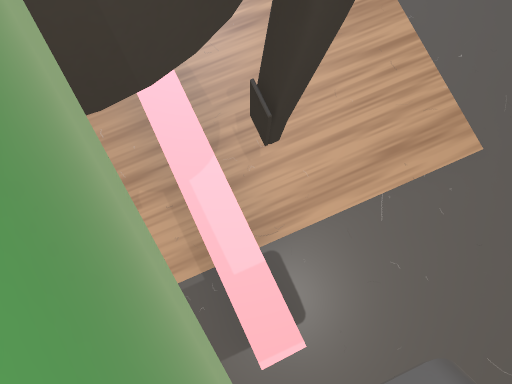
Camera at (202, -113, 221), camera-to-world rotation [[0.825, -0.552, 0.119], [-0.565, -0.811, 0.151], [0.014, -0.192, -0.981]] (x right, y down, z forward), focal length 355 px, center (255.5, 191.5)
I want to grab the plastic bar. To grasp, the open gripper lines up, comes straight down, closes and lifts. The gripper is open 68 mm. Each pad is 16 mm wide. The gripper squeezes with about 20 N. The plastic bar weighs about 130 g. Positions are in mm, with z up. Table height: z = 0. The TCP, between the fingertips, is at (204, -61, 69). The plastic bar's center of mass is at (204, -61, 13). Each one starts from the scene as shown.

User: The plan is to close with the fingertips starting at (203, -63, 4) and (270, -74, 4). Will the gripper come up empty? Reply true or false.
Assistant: true

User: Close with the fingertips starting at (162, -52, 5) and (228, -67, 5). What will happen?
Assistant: It's held firmly, and lifts cleanly.

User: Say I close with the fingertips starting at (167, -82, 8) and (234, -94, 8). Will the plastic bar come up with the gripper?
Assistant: Yes

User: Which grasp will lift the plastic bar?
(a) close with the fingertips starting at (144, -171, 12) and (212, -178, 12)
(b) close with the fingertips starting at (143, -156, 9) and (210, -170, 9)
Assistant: (b)

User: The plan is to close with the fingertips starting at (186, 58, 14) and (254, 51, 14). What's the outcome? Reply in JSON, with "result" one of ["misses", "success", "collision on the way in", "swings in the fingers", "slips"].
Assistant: {"result": "misses"}
